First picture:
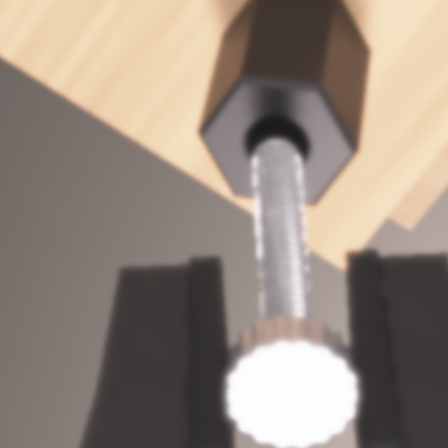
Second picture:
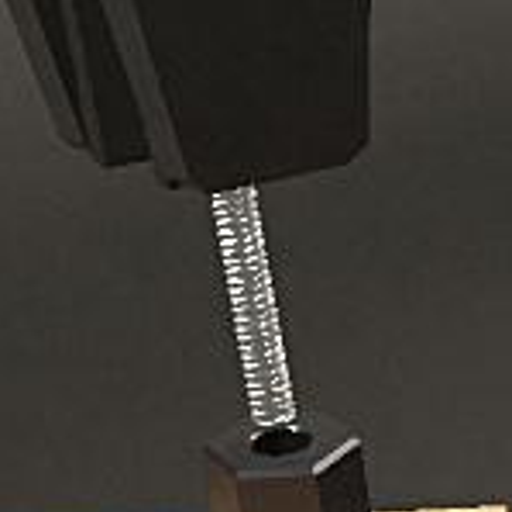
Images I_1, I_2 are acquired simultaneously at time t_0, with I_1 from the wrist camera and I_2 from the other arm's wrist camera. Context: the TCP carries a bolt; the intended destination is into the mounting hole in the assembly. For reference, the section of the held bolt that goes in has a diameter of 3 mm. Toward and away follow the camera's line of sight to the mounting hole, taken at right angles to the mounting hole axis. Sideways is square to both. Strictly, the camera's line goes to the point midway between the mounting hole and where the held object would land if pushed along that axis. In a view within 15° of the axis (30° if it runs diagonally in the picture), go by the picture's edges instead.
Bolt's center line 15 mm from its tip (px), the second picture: (235, 209)
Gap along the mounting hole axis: 1.6 mm

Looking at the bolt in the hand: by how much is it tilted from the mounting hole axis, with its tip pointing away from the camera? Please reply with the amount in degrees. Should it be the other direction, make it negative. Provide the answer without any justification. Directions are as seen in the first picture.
-1
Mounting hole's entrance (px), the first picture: (276, 145)
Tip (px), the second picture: (274, 419)
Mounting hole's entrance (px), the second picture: (280, 440)

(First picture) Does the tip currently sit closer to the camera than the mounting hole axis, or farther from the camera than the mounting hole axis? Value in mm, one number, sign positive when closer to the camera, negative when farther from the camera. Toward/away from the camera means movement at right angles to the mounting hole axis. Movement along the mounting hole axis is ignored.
+0.1
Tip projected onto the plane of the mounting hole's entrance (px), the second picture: (278, 440)
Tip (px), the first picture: (276, 157)
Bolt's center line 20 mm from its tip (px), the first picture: (289, 364)

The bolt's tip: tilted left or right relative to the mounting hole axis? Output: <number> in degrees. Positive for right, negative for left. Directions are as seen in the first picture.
-8

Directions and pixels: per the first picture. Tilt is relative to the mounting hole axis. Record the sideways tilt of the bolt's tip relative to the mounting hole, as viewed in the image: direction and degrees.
Left, 8°
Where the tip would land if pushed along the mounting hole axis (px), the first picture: (279, 143)
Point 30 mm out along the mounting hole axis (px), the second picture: (213, 25)
